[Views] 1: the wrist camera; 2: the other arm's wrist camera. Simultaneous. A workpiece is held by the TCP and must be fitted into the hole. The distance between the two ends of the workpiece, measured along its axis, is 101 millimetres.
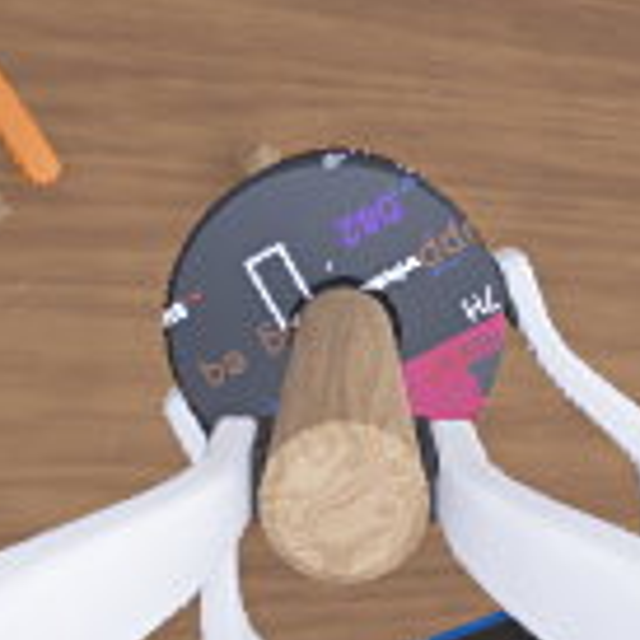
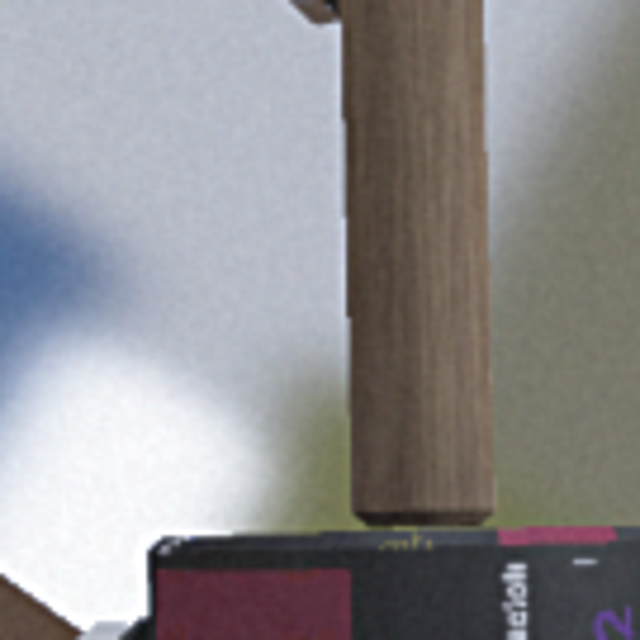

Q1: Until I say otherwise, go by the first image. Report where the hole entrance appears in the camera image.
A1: (343, 333)

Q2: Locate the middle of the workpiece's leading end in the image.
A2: (343, 333)

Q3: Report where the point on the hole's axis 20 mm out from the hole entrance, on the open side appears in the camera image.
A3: (343, 353)

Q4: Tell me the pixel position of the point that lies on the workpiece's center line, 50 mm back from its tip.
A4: (343, 395)

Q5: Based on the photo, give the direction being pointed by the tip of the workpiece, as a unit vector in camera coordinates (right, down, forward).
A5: [0.06, -0.22, 0.97]

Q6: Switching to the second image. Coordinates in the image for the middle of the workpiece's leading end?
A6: (423, 526)

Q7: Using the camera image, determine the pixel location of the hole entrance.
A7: (423, 531)

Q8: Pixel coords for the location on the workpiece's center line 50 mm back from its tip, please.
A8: (415, 166)

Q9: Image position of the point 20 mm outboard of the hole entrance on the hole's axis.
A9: (420, 387)

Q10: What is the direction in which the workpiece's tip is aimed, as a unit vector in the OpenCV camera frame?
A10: [0.02, 1.00, 0.02]

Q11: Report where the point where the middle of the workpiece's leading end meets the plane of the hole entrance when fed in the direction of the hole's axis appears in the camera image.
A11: (423, 531)

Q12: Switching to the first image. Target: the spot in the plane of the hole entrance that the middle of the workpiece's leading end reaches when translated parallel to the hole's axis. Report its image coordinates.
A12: (343, 332)

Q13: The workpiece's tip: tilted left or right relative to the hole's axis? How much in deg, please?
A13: 0°

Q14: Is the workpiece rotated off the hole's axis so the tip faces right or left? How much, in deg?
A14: 0°
